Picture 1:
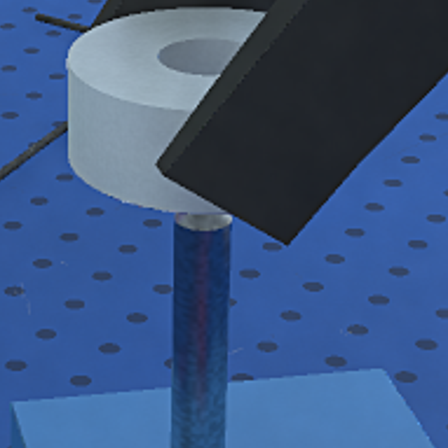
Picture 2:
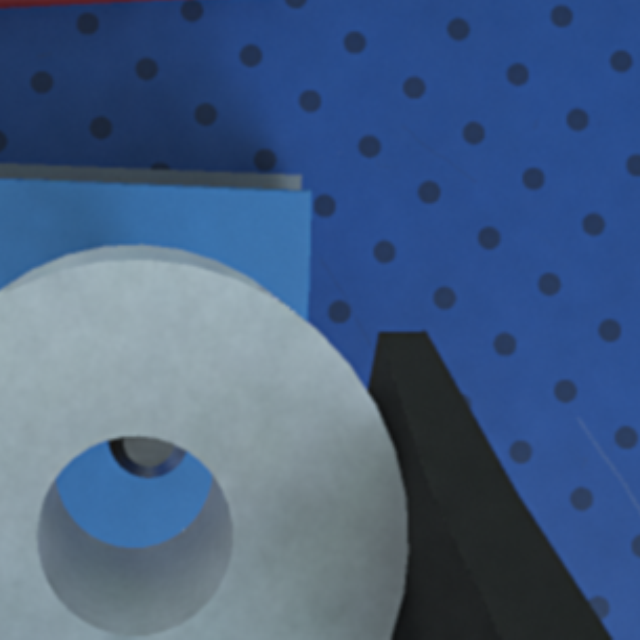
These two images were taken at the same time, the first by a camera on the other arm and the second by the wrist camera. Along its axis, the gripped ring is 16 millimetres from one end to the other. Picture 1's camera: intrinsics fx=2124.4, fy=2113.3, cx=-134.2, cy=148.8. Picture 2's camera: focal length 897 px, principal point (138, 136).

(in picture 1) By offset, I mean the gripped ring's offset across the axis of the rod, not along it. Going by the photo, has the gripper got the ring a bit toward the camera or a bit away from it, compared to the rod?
A bit toward the camera, 1.7 mm.
